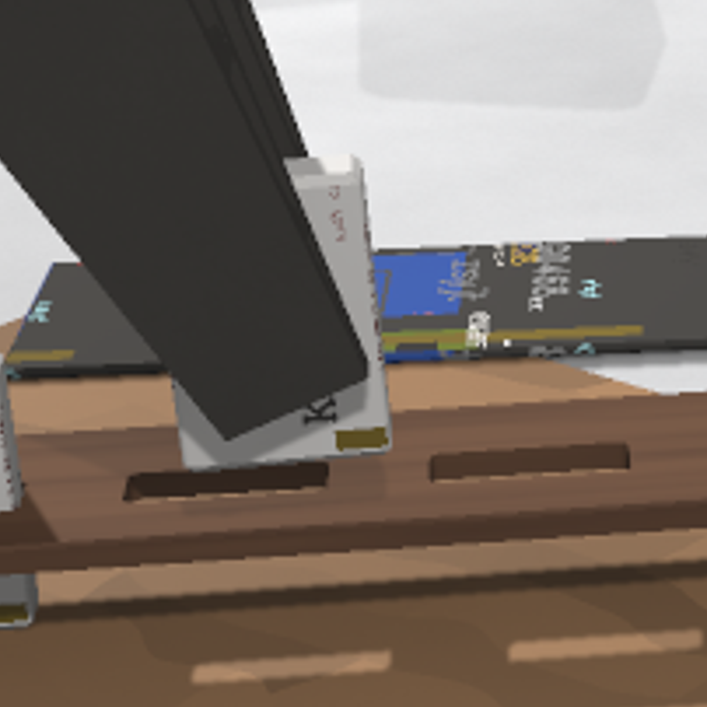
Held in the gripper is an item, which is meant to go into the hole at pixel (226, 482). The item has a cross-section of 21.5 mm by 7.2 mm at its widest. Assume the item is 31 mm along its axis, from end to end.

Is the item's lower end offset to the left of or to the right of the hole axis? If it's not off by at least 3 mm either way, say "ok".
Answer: Right
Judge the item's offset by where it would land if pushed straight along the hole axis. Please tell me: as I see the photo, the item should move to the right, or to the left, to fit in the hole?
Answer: To the left
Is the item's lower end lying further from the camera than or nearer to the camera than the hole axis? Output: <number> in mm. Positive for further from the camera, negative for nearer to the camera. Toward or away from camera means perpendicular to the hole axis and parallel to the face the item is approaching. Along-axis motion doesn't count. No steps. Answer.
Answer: -15.1
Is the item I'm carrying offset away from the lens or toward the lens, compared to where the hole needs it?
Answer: It's offset toward the lens.
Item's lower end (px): (289, 452)
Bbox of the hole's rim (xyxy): [121, 460, 329, 503]
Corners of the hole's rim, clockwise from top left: (128, 473), (329, 460), (326, 490), (121, 503)
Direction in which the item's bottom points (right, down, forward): [0.05, 0.89, 0.45]
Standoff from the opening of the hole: 9.3 mm
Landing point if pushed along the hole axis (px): (298, 532)
